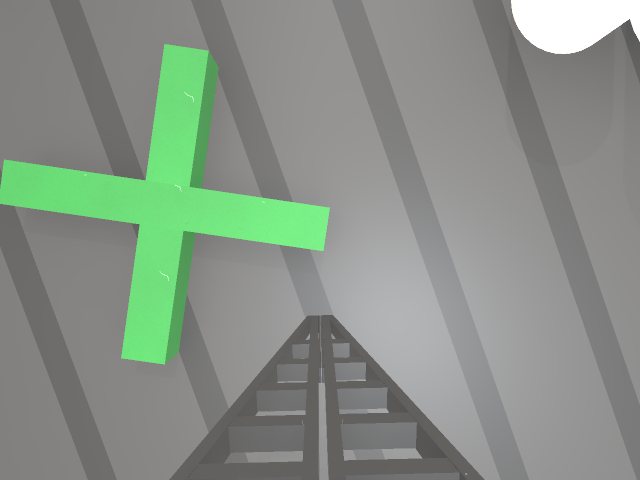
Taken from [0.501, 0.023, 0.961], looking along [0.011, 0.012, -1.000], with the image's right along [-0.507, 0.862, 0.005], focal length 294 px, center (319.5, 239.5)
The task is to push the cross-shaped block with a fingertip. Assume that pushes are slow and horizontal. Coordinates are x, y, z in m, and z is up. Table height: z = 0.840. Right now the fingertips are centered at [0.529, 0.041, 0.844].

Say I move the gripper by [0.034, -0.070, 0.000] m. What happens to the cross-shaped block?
It slides, and turns clockwise by about 25° (seen from above).
